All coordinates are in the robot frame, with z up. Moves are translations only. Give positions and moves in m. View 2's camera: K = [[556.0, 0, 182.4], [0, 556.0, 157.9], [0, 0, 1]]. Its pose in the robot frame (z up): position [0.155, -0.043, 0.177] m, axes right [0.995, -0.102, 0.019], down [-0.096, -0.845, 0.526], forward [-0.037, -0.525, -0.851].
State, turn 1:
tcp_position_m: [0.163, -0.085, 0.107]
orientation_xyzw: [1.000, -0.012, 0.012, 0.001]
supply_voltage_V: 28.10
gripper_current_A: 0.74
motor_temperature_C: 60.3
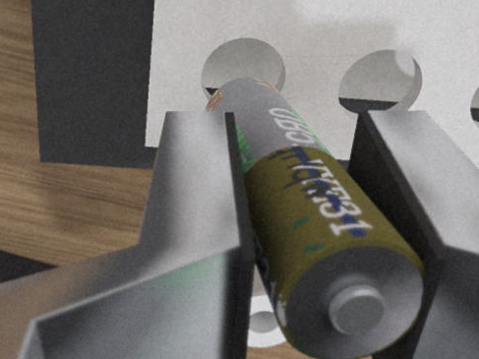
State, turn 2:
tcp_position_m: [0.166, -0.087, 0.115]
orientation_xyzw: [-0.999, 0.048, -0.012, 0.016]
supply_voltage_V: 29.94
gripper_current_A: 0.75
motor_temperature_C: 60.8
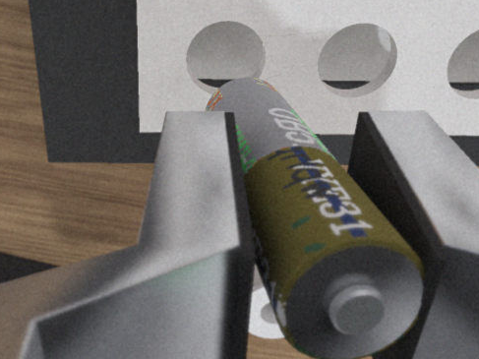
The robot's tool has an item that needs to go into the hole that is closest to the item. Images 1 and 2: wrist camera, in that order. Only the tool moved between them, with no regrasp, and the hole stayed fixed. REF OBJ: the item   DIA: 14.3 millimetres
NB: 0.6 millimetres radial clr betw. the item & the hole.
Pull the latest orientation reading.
[-0.999, 0.048, -0.012, 0.016]
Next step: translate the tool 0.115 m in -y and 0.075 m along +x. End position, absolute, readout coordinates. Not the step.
[0.241, -0.202, 0.115]
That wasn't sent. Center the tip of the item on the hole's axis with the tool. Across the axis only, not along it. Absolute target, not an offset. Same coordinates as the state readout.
[0.164, -0.083, 0.115]
